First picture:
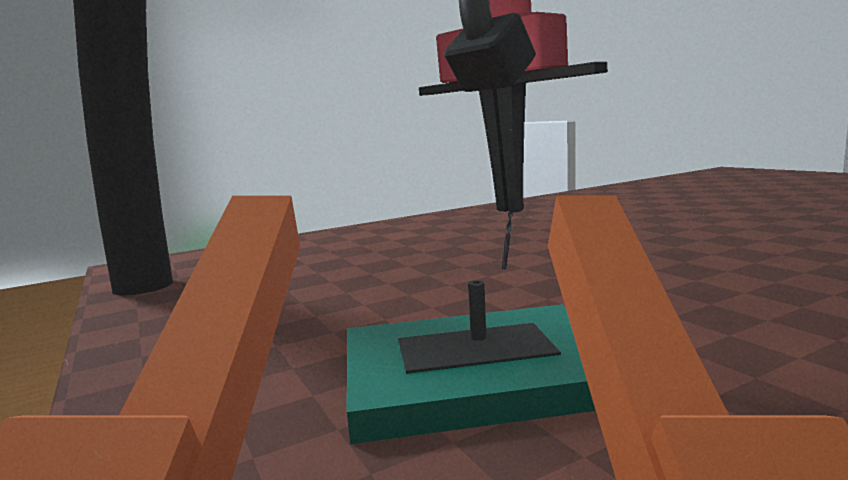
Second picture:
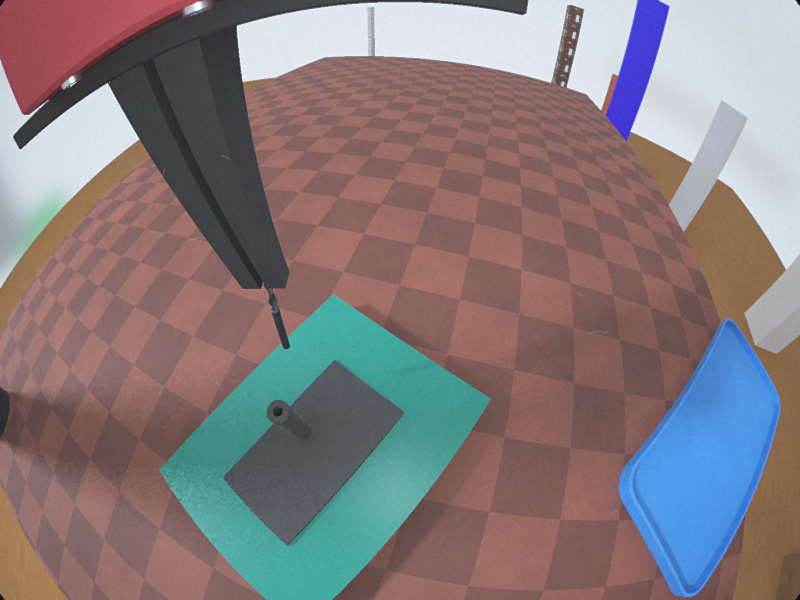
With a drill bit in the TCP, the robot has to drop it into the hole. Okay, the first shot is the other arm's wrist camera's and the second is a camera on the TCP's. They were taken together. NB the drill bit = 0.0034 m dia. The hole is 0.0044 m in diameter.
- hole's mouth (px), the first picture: (476, 282)
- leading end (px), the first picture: (503, 269)
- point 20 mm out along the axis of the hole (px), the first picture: (474, 251)
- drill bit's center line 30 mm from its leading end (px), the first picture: (509, 224)
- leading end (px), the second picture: (286, 346)
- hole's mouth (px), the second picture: (277, 411)
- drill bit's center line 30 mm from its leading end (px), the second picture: (271, 297)
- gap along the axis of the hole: 0.0015 m
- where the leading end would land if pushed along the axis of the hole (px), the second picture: (287, 348)
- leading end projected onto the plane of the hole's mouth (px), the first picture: (503, 271)
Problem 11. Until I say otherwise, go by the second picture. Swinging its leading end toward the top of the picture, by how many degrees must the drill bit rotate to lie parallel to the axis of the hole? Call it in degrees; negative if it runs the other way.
10
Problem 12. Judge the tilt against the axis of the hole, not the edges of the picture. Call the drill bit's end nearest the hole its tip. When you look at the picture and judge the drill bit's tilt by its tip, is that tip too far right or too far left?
The tip is too far left.
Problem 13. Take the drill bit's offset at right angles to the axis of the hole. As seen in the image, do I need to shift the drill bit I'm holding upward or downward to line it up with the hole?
downward
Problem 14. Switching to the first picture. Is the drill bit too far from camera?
Yes
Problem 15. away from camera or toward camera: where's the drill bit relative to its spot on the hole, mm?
away from camera, 22.8 mm
